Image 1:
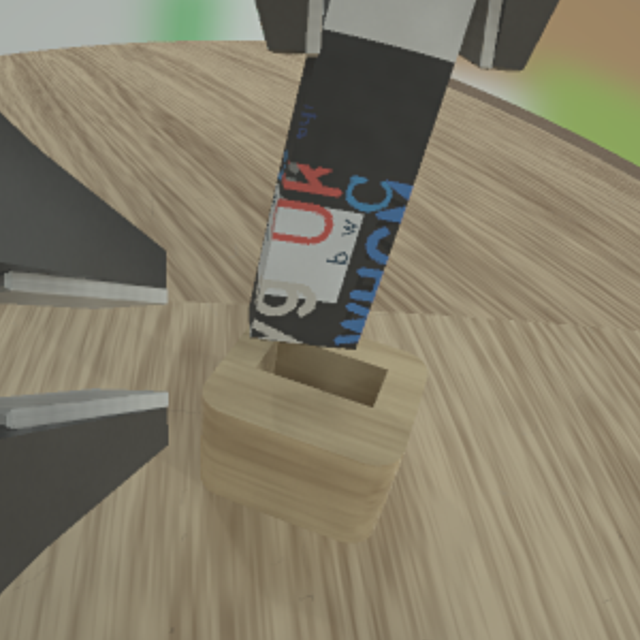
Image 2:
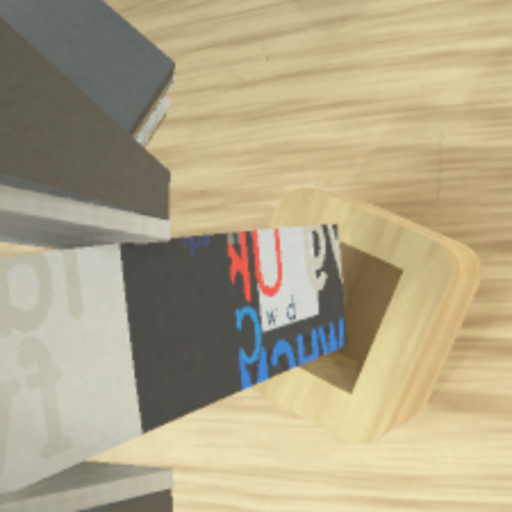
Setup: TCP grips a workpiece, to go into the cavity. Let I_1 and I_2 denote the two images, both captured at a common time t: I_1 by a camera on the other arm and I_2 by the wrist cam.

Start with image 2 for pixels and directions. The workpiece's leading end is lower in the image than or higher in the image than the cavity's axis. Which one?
Higher
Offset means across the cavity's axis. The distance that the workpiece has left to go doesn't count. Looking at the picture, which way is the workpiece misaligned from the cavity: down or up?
Up
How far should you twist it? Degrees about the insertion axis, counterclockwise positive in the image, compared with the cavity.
-26.2
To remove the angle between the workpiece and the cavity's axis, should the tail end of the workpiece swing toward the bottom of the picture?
No
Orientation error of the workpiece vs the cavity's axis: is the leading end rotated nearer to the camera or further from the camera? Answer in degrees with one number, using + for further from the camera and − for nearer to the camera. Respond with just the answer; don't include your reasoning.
-1.4
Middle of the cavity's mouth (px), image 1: (323, 369)
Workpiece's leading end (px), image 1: (300, 333)
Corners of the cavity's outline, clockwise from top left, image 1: (279, 334), (388, 369), (373, 408), (255, 368)
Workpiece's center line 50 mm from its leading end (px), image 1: (378, 62)
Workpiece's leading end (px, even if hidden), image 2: (321, 285)
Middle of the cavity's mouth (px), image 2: (346, 318)
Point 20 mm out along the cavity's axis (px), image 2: (294, 325)
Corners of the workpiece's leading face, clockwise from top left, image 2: (298, 232), (335, 229), (344, 338), (307, 339)
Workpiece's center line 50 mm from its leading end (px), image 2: (121, 335)
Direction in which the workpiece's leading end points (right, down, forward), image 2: [0.40, -0.20, 0.90]
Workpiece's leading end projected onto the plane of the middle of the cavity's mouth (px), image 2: (342, 284)
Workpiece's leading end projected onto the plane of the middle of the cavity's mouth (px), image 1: (294, 369)
